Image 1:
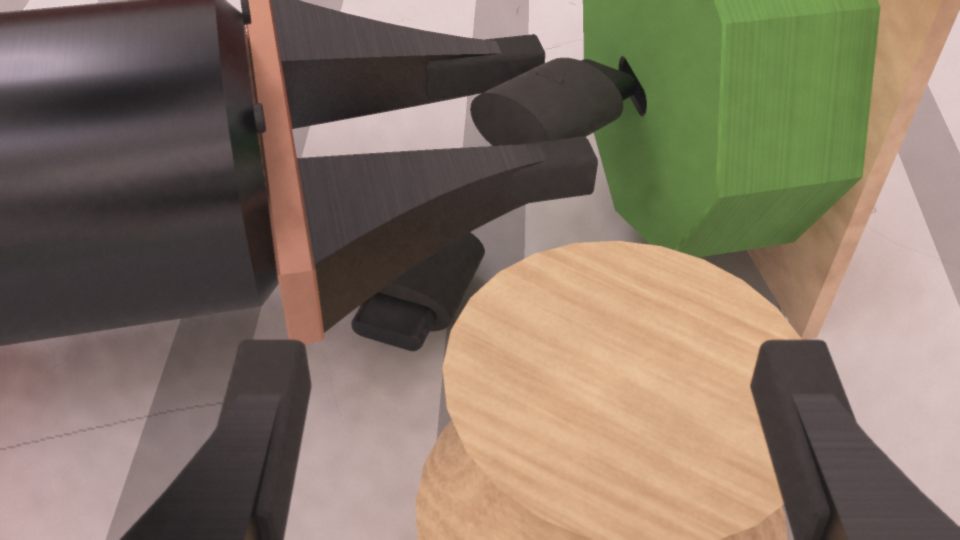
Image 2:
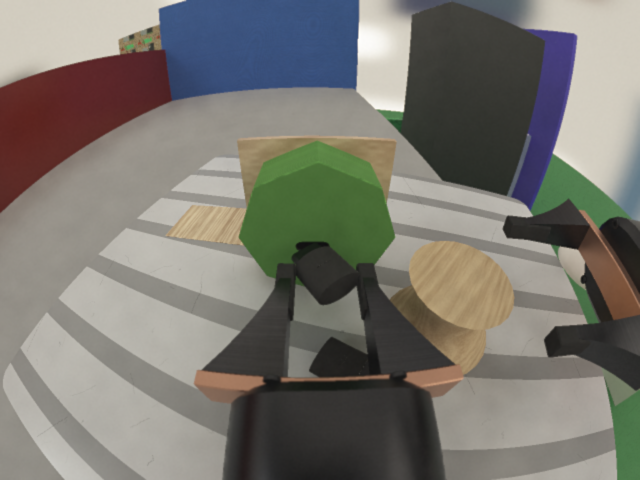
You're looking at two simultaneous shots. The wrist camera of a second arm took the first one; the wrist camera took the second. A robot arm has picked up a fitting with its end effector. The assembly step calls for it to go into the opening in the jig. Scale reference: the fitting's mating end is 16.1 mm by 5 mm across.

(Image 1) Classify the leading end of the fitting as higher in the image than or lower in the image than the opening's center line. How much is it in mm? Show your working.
Tip at (608, 76), opening at (632, 85)
Gap along the axis ≈ 4.1 mm
Pushed straight in, it lands at (626, 74)
Its miss has a component of 12.0 px up in the image
Scale that way ≈ 4.7 px/mm
Offset = 12.0 / 4.7 = 2.6 mm
=> Higher, 2.6 mm

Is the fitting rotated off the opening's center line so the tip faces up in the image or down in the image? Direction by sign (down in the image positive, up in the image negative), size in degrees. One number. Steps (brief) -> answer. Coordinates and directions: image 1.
Tip at (608, 76)
30 mm back along its center line: (512, 126)
If it were straight, that would be at (473, 92)
The difference has a component of 37.7 px down in the image
At about 4.93 px/mm, that's 37.7 / 4.93 = 7.6 mm
Its rear end leans asin(7.6 / 30) = 15° that way, so its tip points up in the image
=> -15

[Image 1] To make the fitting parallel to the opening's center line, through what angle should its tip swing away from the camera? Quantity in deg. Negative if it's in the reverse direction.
-28

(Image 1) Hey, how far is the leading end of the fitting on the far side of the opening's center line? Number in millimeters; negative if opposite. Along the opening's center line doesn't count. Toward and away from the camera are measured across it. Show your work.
Image 1: tip at (608, 76), opening at (632, 85)
Image 2: tip at (304, 251), opening at (312, 246)
Let g be the gap along the axis, d the offset away from image 1's camera, and s the offset downward in image 1
s ≈ -2.6 mm
In image 1 it looks 4.9 mm out along the axis: 0.94 g + 0.35 d = 4.9
In image 2 it looks -4.0 mm across the axis (right is positive): -0.8 d + 0.6 s = -4.0
Solving: g = 4.1 mm, d = 3.0 mm
=> 3.0

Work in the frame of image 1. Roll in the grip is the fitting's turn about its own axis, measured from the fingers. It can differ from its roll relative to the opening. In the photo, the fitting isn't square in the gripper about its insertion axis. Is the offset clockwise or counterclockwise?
Counterclockwise

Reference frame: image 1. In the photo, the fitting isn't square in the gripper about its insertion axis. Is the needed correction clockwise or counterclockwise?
Clockwise

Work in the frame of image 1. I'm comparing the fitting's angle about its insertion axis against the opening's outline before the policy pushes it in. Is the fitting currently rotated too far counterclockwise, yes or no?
Yes.

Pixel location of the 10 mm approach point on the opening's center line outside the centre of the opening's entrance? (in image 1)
(587, 91)

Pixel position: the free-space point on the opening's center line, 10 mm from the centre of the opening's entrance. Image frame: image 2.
(312, 260)

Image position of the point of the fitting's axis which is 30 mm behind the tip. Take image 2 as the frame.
(339, 287)

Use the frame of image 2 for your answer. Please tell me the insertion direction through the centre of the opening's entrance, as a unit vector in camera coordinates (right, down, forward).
[0.00, -0.64, 0.77]

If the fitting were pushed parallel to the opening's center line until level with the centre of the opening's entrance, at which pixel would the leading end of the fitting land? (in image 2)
(304, 246)

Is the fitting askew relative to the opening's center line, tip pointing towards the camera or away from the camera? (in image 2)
Away

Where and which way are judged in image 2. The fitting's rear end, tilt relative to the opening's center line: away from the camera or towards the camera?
Towards
